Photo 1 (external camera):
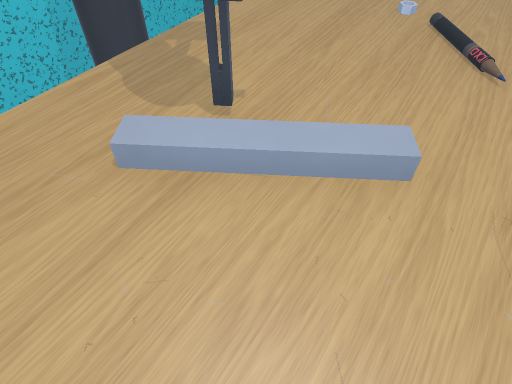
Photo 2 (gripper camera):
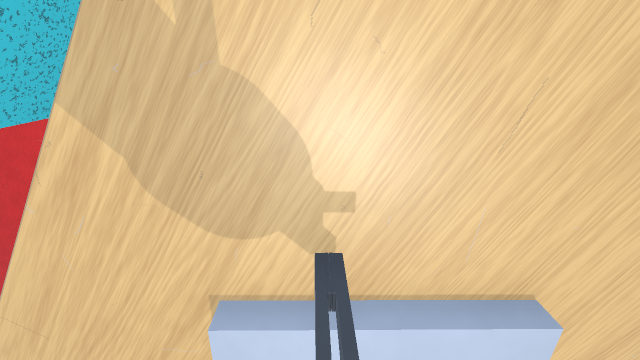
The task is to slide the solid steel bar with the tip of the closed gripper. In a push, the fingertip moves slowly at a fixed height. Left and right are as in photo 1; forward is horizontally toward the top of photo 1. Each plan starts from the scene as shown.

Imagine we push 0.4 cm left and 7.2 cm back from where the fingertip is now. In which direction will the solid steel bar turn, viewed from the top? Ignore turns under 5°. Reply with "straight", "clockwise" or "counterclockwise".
counterclockwise

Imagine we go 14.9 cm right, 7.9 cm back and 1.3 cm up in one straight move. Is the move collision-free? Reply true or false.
false

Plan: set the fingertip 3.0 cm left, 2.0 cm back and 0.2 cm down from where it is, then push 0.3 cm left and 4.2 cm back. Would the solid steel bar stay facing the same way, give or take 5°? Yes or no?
No

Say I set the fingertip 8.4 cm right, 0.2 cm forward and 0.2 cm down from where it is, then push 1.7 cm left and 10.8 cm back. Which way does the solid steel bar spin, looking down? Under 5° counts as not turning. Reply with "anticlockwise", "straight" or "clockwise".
clockwise

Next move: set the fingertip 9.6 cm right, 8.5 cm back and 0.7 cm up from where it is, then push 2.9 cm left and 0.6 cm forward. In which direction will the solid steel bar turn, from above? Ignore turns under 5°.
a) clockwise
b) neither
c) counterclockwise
b

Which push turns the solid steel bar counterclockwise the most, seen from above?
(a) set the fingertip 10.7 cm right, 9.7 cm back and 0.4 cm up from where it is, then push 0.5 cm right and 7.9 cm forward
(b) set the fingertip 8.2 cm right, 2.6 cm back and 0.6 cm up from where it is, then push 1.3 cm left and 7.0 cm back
(a)

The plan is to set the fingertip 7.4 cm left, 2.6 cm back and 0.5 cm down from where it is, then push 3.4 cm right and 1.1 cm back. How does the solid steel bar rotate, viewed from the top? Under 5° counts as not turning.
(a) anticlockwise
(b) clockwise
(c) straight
c

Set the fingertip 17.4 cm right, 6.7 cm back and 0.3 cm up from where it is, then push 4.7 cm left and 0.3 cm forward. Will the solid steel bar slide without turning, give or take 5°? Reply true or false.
true

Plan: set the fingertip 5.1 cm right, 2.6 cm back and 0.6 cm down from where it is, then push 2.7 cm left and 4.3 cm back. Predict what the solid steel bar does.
It slides along with almost no turn.

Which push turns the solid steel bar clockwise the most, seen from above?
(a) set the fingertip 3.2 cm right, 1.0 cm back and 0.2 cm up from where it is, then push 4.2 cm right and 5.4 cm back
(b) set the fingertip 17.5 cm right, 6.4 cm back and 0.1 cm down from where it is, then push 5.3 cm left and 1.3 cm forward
(a)

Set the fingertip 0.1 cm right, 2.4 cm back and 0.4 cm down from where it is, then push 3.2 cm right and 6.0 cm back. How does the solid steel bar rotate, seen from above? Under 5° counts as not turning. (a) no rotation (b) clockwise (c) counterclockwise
c

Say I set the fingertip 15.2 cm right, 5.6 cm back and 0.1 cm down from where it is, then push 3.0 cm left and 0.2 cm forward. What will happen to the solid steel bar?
It slides along with almost no turn.
